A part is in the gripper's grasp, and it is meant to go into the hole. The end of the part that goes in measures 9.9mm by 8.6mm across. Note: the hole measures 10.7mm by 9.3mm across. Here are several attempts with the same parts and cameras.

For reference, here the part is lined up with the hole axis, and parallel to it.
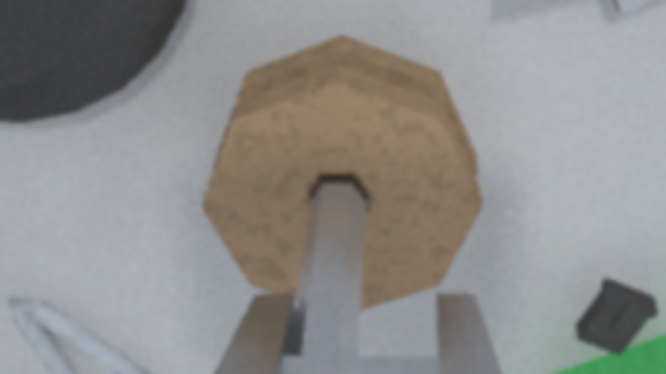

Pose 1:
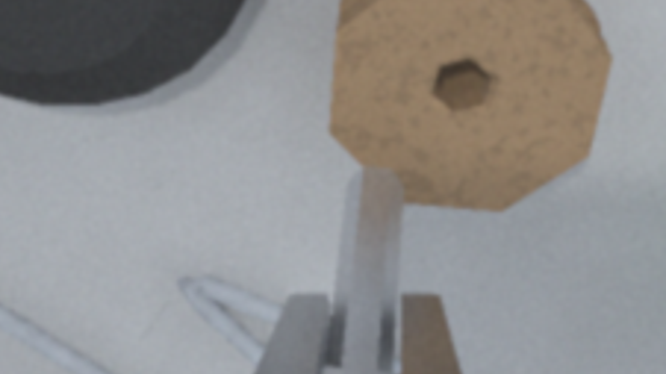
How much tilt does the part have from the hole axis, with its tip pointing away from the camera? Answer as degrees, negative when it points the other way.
-8
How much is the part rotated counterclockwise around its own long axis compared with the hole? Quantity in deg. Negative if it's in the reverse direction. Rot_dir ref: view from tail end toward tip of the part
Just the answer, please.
-23
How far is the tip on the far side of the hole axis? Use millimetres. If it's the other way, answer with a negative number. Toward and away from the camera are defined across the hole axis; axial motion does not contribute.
+15.2
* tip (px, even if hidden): [376, 183]
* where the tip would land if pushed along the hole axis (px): [376, 166]

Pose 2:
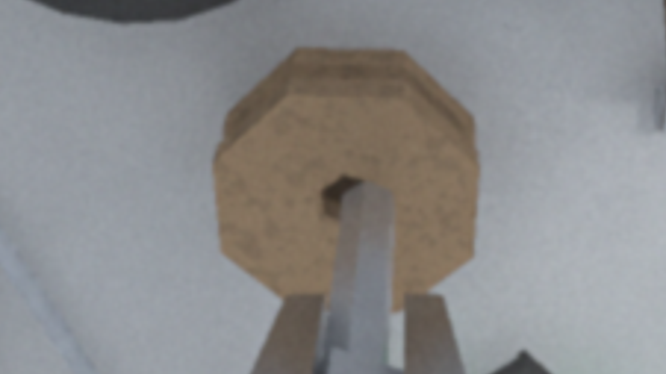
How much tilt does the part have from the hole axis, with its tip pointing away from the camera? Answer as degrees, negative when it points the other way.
0
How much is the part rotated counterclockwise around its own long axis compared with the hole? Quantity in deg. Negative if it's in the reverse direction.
+2
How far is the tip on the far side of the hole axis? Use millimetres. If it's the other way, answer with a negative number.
-0.7
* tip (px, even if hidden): [369, 202]
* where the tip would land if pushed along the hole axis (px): [369, 201]

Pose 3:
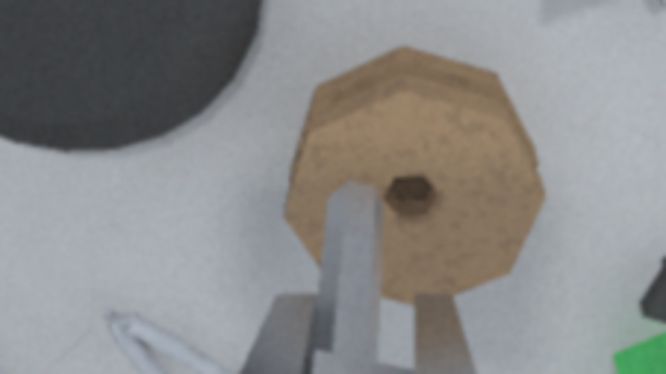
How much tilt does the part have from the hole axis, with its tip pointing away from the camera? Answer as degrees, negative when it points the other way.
0
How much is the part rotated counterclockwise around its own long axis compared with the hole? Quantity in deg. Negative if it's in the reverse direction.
-20
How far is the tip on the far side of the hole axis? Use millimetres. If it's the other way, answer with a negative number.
-6.7
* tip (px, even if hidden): [356, 201]
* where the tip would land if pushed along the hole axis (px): [357, 168]
